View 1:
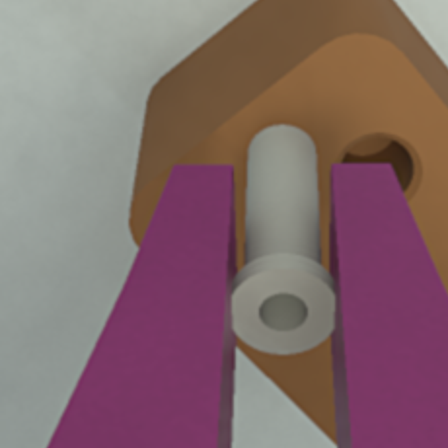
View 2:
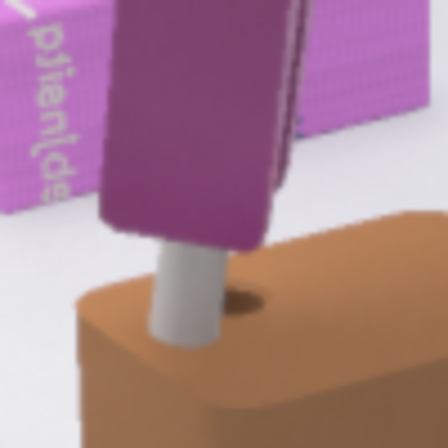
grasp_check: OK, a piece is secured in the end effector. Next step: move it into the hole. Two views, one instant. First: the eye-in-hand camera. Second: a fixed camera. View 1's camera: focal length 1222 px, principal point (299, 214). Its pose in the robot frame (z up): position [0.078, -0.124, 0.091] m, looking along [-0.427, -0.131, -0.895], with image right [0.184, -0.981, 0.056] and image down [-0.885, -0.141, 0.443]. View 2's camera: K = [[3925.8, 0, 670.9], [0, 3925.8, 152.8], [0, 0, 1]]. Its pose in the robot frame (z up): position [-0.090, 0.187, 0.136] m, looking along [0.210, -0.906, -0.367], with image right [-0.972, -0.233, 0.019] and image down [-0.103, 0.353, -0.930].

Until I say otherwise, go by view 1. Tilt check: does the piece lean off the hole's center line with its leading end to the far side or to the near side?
Near side

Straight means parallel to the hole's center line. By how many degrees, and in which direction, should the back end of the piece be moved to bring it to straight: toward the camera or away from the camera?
8°, toward the camera

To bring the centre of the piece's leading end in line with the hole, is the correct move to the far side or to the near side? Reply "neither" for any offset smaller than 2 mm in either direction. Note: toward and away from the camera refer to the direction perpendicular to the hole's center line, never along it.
Far side

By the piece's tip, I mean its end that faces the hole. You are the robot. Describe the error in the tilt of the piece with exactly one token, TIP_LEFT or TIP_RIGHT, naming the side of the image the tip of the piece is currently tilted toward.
TIP_RIGHT

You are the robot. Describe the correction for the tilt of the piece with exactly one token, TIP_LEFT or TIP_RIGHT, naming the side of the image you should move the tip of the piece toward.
TIP_LEFT

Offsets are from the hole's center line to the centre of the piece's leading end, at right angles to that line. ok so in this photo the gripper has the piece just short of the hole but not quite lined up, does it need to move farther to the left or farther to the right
farther to the right

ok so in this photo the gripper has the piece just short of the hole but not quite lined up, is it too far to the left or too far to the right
too far to the left
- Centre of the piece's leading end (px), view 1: (282, 154)
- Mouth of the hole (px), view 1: (377, 174)
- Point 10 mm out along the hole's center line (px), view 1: (390, 219)
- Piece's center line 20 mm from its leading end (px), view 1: (283, 279)
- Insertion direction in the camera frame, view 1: [-0.06, -0.44, 0.89]
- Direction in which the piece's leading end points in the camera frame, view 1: [-0.02, -0.57, 0.82]
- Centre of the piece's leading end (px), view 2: (184, 330)
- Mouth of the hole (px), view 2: (227, 298)
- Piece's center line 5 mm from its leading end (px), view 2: (189, 284)
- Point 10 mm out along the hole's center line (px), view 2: (224, 203)
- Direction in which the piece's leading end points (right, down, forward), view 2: [-0.16, 0.90, 0.40]
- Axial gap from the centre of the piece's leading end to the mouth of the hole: 0.6 mm
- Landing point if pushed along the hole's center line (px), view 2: (184, 336)
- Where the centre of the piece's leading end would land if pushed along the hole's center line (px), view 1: (281, 151)

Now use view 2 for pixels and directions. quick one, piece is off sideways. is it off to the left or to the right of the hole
to the left

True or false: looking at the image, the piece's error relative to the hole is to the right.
False

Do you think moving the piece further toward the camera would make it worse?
Yes

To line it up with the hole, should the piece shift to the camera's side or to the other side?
the other side
